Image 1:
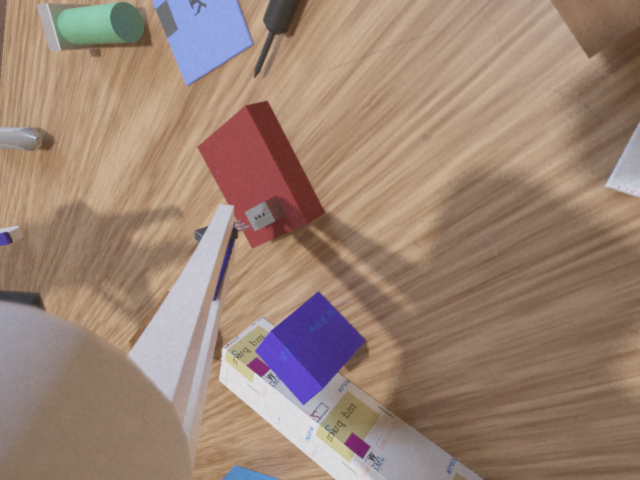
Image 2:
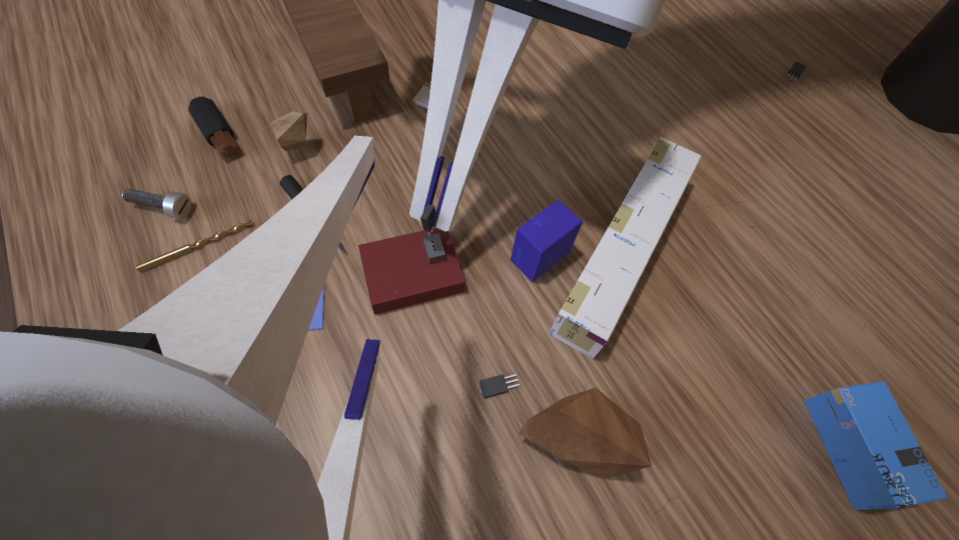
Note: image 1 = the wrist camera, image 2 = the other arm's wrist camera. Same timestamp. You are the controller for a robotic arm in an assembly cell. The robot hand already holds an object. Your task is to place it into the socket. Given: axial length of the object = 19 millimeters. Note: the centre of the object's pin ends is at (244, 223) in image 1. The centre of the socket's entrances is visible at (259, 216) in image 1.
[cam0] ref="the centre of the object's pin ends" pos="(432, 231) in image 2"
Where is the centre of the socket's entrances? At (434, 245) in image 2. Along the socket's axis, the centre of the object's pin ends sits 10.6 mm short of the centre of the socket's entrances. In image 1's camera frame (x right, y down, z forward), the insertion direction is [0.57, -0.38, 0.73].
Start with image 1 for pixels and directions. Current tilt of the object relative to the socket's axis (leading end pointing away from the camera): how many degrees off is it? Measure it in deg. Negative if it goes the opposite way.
-2
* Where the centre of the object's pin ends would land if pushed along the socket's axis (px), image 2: (432, 241)
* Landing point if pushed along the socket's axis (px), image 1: (263, 214)
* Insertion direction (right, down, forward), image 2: [-0.05, 0.47, 0.88]

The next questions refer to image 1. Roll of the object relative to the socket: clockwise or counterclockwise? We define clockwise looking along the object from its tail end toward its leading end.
Clockwise

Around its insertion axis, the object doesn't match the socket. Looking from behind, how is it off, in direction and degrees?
Clockwise by 41°

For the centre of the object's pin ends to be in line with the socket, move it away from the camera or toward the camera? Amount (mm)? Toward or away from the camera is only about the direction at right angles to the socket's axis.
2.7 mm away
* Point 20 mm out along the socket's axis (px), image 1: (222, 235)
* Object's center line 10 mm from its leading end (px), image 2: (429, 221)
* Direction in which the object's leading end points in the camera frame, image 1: [0.63, -0.31, 0.72]
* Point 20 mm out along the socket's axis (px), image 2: (432, 225)
